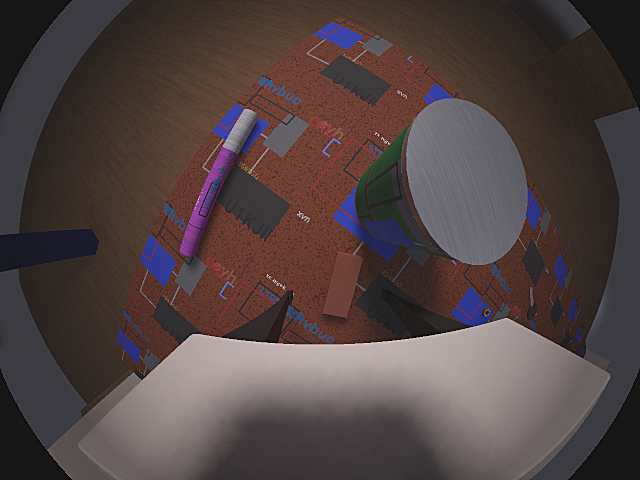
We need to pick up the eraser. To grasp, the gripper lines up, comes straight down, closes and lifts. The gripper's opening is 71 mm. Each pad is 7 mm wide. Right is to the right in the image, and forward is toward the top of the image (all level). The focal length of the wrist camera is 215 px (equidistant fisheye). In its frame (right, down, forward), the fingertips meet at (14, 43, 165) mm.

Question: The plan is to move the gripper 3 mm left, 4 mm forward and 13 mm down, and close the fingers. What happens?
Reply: It's held firmly, and lifts cleanly.
